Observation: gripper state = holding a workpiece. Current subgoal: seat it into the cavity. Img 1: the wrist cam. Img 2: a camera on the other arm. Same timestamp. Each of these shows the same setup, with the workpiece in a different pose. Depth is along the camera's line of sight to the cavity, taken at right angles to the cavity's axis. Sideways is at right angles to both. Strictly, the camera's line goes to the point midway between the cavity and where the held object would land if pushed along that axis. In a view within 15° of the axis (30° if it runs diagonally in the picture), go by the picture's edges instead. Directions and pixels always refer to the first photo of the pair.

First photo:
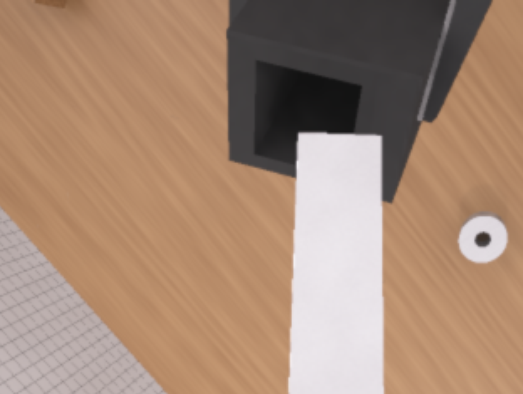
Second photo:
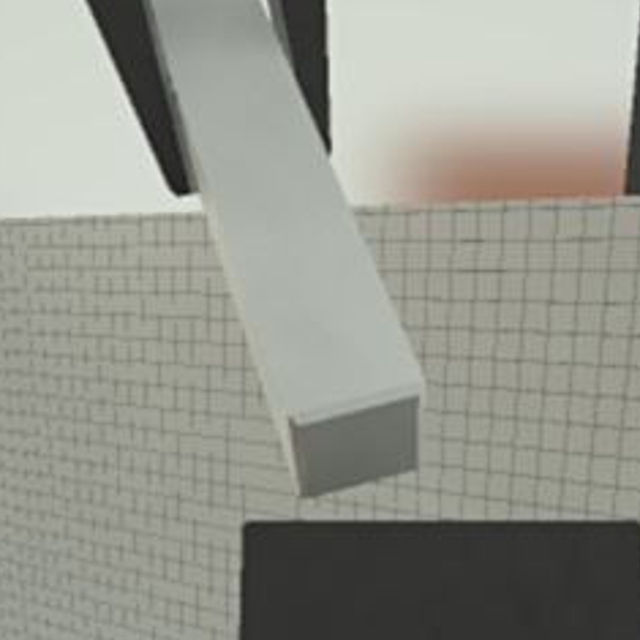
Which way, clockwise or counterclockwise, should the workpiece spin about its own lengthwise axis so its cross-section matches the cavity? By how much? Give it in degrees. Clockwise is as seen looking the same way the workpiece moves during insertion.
0°
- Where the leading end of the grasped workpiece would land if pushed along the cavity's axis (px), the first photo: [352, 121]

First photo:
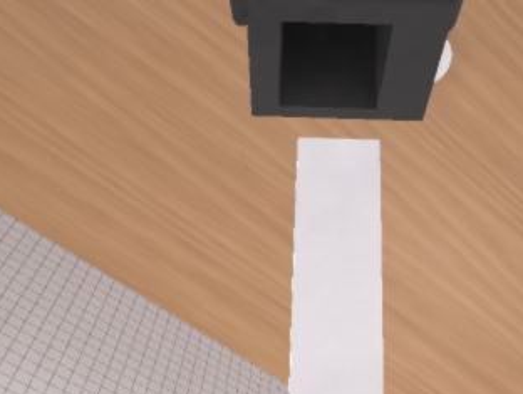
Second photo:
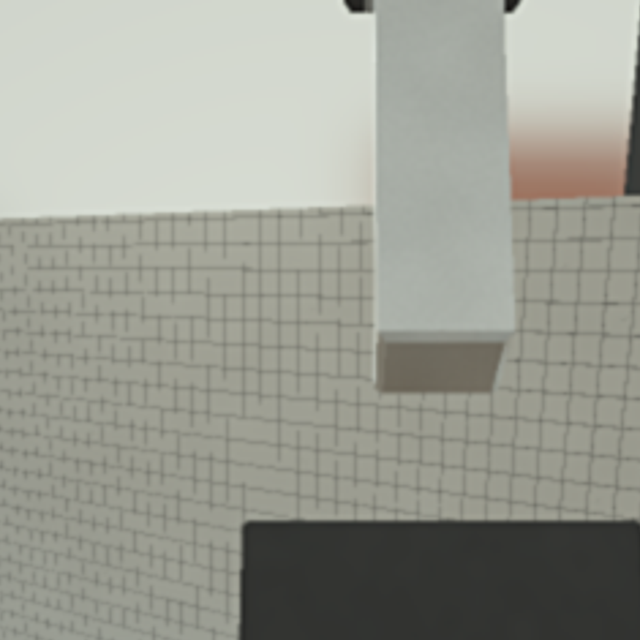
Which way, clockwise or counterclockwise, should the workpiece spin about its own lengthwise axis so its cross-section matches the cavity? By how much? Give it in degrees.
0°
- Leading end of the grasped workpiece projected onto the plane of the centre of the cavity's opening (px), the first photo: [336, 69]
